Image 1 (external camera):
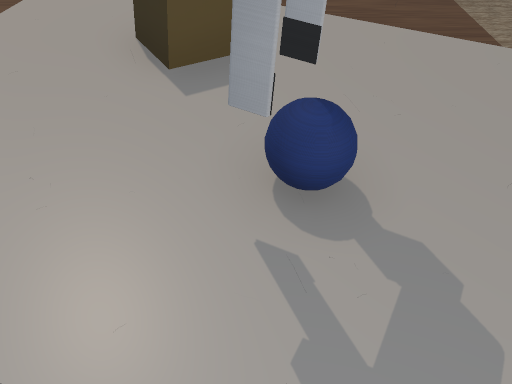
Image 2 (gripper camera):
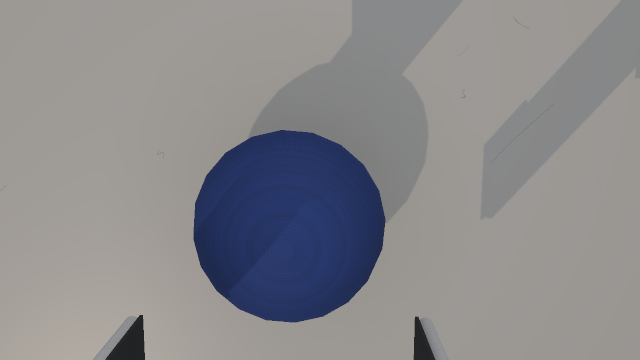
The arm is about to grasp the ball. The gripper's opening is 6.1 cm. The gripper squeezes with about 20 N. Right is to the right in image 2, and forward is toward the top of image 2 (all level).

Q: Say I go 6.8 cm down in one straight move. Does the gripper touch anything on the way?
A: Yes
